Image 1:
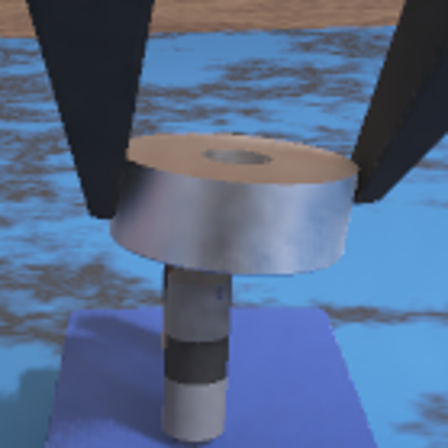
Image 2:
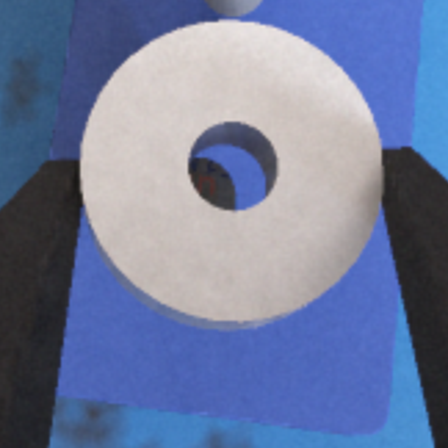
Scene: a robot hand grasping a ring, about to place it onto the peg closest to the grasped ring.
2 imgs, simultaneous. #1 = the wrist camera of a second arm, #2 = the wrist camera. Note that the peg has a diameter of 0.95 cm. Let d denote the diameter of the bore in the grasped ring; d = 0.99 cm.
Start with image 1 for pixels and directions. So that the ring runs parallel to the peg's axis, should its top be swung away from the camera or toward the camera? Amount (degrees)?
Toward, 1 degree

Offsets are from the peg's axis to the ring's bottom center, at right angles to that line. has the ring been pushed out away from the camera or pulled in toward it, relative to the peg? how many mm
pushed out away from the camera, 0.9 mm

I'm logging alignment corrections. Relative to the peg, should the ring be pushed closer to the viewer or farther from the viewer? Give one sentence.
It should be pushed closer to the viewer.

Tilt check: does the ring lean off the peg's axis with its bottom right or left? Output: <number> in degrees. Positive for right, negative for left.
-5

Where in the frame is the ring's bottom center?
[224, 242]

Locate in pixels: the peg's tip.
[200, 262]

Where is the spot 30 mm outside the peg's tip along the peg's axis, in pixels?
[209, 37]

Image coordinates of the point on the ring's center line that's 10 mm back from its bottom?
[234, 170]

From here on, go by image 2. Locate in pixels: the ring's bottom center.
[224, 186]

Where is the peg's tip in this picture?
[196, 192]

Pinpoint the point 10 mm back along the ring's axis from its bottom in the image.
[231, 169]

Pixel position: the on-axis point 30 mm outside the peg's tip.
[186, 137]

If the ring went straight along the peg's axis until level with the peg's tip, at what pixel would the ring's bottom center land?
[224, 190]

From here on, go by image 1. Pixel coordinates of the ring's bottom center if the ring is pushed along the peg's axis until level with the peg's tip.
[223, 260]

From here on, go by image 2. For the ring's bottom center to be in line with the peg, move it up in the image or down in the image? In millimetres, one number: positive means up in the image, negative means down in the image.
-0.2
